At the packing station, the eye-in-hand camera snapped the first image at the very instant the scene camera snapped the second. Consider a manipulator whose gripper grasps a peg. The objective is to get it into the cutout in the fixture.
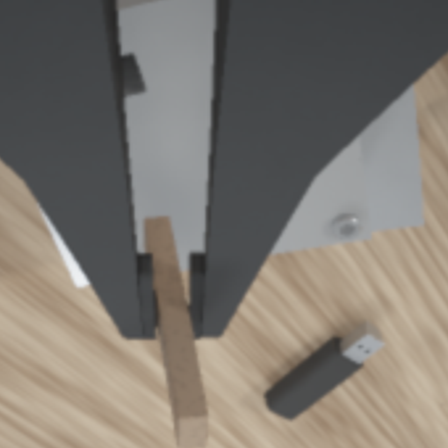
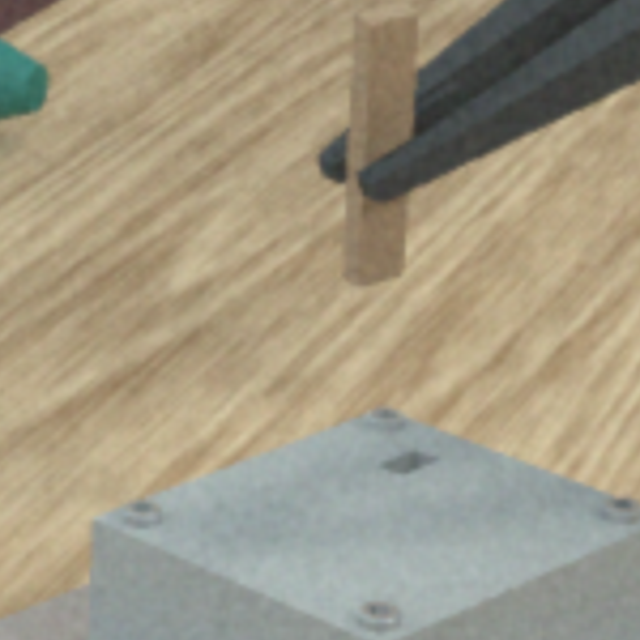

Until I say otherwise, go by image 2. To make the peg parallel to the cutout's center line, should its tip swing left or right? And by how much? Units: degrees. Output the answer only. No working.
1 degree left
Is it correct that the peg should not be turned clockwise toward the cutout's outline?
Yes
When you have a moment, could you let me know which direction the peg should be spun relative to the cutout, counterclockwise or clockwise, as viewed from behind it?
Counterclockwise
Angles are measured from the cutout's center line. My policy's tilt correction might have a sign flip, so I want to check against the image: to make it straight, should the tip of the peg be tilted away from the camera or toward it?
The tip should be tilted toward the camera.
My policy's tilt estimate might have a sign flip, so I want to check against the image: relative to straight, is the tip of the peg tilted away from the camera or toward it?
The tip is tilted away from the camera.
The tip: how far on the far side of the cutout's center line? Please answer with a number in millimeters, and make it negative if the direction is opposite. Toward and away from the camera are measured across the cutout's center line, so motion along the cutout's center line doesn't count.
-11.6
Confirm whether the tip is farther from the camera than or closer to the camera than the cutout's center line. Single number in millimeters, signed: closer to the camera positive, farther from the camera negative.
11.6
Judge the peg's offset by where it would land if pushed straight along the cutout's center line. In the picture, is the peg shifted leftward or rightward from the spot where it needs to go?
It's shifted leftward.
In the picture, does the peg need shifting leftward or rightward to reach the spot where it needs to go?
It needs shifting rightward.
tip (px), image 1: (156, 233)
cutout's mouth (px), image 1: (127, 75)
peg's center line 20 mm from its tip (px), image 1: (172, 317)
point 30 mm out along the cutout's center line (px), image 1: (126, 156)
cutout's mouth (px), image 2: (408, 462)
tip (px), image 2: (373, 277)
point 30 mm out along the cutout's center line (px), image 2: (423, 286)
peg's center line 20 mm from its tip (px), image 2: (379, 157)
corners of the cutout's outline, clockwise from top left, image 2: (376, 465), (415, 450), (440, 459), (402, 475)
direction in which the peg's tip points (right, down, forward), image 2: [0.03, 0.79, 0.62]
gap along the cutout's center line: 35.2 mm
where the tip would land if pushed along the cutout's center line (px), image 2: (357, 487)
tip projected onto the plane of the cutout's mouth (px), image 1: (152, 129)
